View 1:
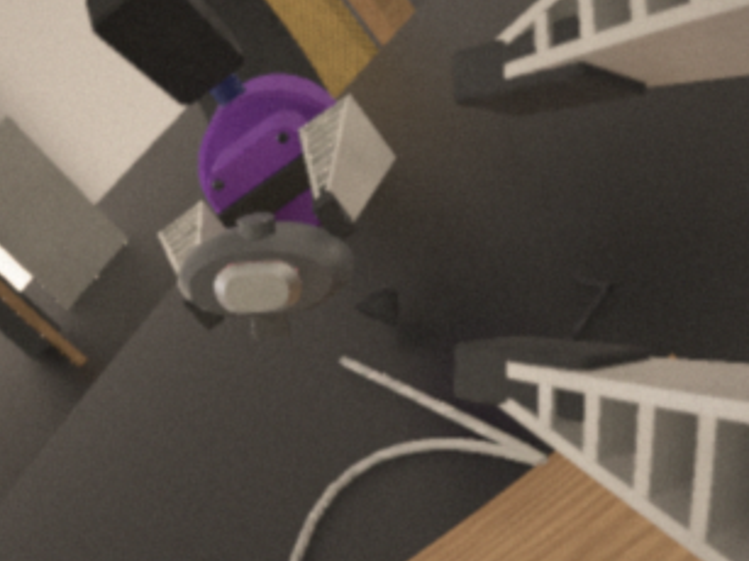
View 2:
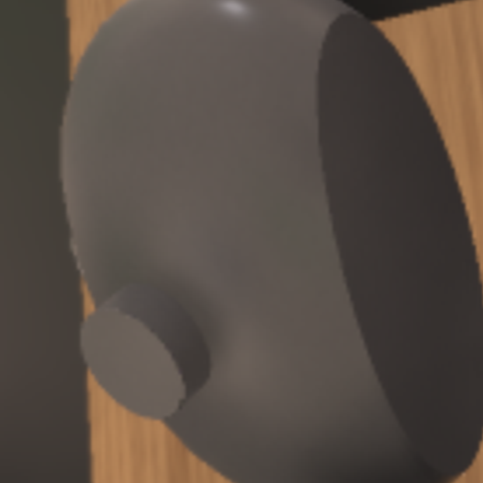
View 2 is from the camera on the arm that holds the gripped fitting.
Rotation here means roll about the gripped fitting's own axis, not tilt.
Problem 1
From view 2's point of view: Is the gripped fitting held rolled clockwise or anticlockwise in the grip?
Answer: Anticlockwise
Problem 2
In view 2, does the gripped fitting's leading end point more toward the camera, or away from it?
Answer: Away
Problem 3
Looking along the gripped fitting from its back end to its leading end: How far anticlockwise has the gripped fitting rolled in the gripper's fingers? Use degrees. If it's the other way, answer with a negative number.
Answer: 31
